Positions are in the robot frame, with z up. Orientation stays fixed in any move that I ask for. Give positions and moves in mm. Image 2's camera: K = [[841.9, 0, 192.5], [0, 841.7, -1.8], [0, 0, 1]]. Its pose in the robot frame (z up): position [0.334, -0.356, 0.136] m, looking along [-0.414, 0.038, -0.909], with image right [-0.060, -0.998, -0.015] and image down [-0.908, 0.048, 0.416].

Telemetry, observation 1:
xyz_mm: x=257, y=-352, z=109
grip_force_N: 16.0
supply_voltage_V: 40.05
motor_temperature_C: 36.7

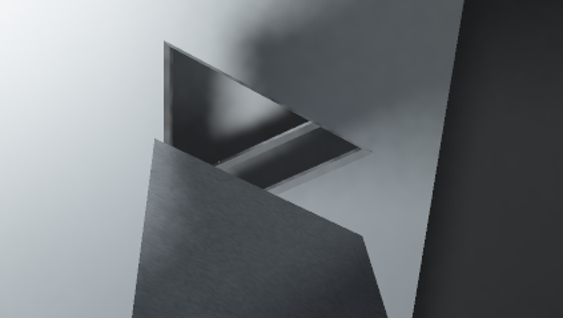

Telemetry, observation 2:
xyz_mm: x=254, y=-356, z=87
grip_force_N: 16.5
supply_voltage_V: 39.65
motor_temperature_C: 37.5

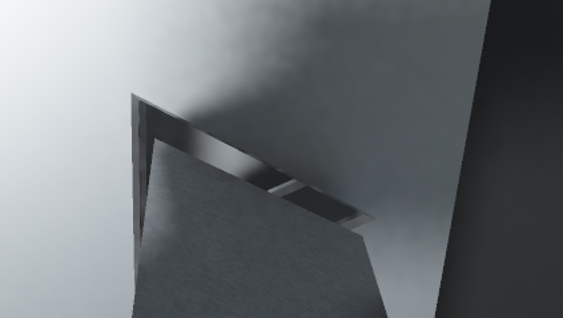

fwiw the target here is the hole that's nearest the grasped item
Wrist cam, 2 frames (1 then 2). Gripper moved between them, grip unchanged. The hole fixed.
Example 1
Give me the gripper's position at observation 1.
x=257, y=-352, z=109
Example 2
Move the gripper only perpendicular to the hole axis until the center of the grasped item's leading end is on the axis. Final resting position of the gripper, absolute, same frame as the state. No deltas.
x=255, y=-354, z=87
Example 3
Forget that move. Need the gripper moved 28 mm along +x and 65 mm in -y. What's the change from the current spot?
x=28, y=-65, z=0
